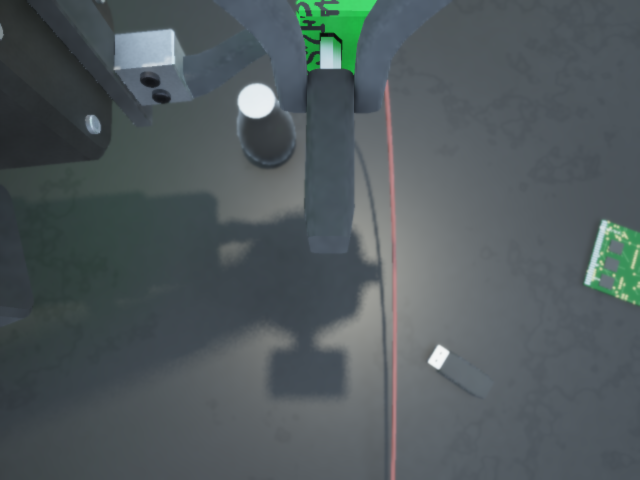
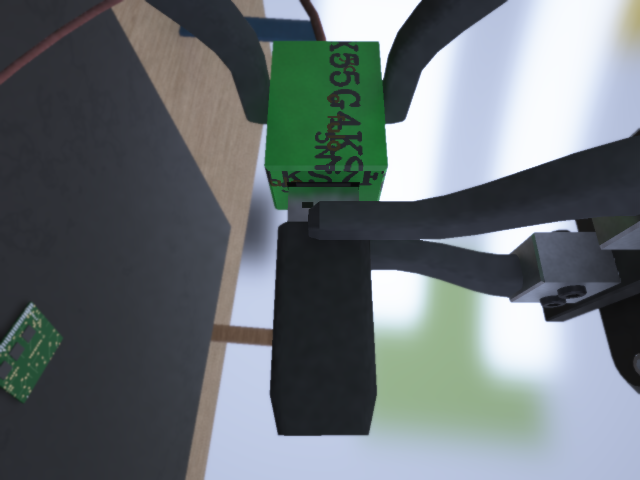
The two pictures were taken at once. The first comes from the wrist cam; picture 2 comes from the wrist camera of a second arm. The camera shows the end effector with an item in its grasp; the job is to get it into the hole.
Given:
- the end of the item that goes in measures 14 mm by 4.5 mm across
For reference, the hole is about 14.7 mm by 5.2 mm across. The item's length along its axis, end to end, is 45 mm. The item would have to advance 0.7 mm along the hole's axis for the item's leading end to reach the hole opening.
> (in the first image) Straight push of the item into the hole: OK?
Yes. It's lined up and straight, so slide it straight in.
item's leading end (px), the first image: (330, 58)
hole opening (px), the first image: (330, 56)
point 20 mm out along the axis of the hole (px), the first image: (330, 133)
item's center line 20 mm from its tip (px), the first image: (330, 135)
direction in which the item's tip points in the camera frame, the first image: [0.01, -0.97, 0.25]
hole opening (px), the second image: (323, 188)
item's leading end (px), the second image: (323, 191)
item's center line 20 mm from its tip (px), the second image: (323, 285)
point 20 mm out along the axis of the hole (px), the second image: (323, 281)
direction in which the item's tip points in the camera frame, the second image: [0.00, -0.92, 0.38]
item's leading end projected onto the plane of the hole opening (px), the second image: (323, 188)
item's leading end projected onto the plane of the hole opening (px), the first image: (330, 56)

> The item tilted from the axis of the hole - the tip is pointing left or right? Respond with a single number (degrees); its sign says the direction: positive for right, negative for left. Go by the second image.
0
